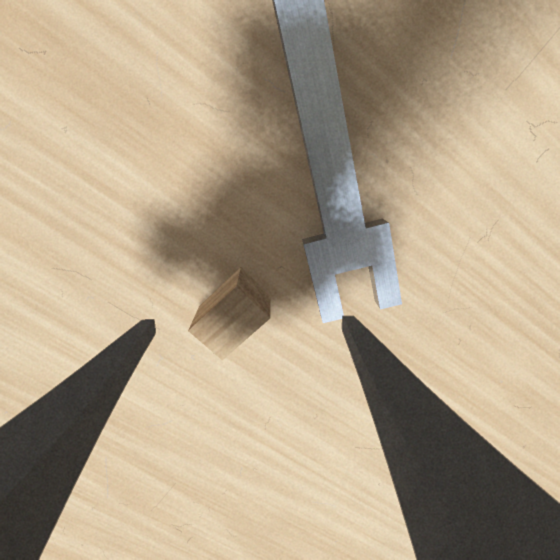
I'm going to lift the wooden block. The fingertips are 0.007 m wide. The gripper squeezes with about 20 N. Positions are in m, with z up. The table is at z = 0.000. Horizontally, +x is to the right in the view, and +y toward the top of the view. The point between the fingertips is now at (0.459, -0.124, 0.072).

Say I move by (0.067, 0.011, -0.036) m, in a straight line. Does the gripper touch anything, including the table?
No.
